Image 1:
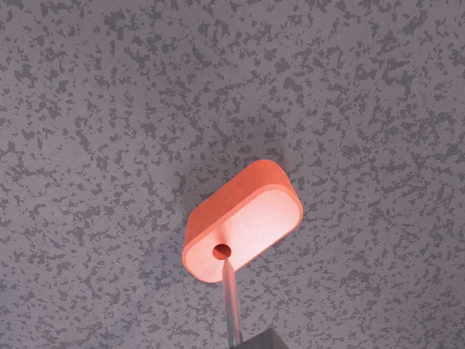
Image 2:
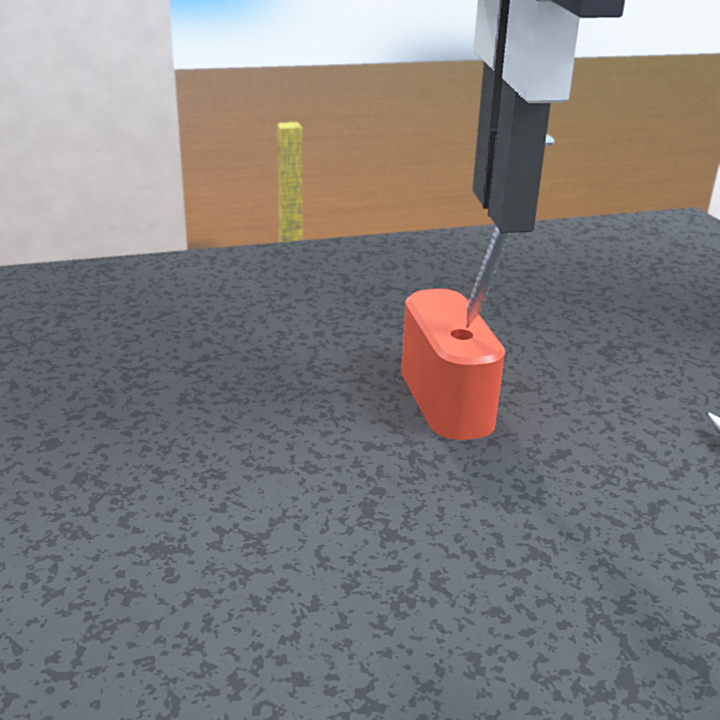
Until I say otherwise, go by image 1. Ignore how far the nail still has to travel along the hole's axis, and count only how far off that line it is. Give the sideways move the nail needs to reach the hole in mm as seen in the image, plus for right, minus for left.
-1.7 mm
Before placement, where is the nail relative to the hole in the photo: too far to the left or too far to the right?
It's too far to the right.
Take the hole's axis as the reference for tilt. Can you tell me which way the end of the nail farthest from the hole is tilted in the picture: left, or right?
Right
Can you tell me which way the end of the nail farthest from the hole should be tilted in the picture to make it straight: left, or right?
Left
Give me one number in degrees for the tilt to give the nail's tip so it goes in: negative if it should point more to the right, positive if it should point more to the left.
-3°
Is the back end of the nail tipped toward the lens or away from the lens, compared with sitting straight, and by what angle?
Away from the lens, 12°
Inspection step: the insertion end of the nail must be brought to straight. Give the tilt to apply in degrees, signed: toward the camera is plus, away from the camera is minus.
-12°
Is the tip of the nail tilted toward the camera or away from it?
toward
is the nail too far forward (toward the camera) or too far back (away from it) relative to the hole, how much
too far back, 1.0 mm
